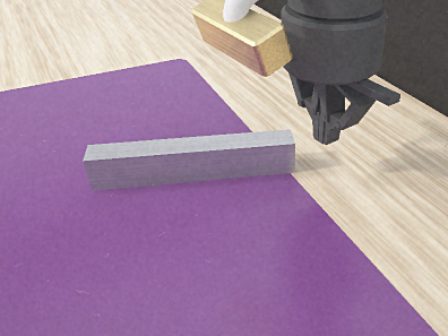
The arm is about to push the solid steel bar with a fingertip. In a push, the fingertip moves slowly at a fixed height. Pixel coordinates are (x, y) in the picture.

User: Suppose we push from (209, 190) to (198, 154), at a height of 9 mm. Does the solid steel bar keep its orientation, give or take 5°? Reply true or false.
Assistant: false
